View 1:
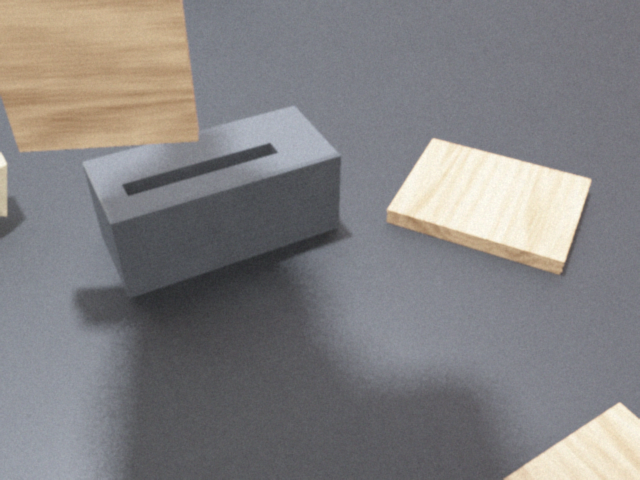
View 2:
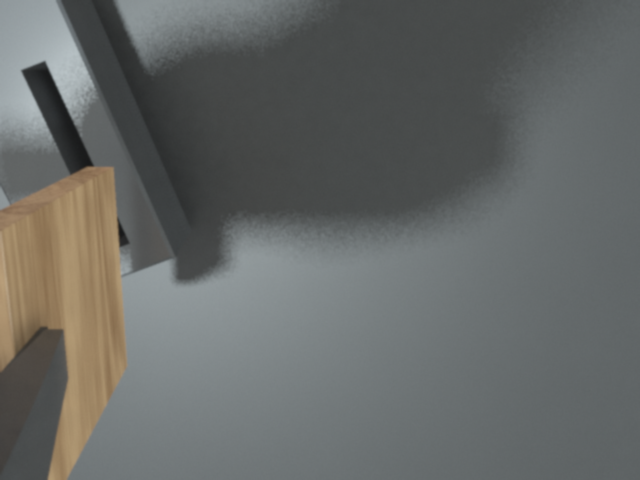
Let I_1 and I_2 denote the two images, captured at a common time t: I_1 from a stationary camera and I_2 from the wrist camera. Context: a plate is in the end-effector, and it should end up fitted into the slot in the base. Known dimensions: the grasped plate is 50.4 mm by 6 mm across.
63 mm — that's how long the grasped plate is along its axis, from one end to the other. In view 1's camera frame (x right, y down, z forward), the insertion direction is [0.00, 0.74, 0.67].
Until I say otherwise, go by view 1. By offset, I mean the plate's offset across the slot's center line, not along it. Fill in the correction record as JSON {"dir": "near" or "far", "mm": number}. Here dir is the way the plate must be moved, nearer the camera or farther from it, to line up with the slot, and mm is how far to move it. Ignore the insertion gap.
{"dir": "far", "mm": 7.7}
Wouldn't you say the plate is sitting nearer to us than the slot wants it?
Yes
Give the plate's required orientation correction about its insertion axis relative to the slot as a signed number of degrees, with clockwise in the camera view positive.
-21°
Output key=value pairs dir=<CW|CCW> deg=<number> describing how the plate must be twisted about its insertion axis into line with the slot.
dir=CCW deg=21
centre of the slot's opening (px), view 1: (202, 168)
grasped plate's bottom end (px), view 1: (111, 141)
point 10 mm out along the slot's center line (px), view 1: (199, 142)
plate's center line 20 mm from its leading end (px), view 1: (97, 79)
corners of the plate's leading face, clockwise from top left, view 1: (23, 140), (198, 130), (198, 141), (19, 152)
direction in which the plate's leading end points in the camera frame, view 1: [0.00, 0.74, 0.67]
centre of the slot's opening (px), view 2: (77, 160)
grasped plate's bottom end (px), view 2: (108, 270)
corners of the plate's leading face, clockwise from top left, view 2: (87, 166), (113, 166), (127, 365), (103, 365)
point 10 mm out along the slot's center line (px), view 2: (64, 165)
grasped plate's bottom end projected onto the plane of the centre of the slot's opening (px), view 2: (127, 248)
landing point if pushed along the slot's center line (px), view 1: (123, 195)
